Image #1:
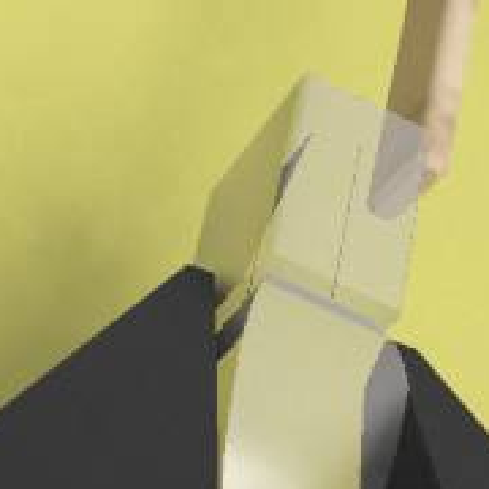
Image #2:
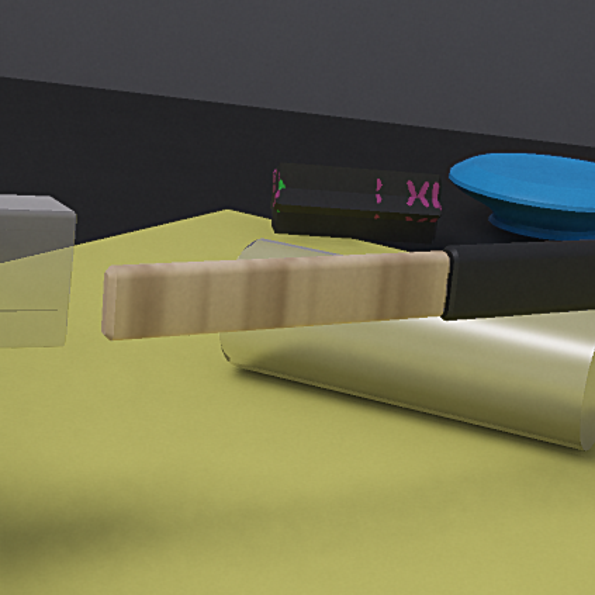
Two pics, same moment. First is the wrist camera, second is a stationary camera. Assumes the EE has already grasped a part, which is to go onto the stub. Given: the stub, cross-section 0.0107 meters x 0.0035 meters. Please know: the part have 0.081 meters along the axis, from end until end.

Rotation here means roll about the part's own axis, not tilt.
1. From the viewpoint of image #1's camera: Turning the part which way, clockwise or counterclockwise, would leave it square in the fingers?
counterclockwise
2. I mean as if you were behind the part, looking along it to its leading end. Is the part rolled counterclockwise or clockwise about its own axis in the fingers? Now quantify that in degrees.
9.2° clockwise
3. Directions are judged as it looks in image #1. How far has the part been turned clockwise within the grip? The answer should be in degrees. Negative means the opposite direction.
+9.2
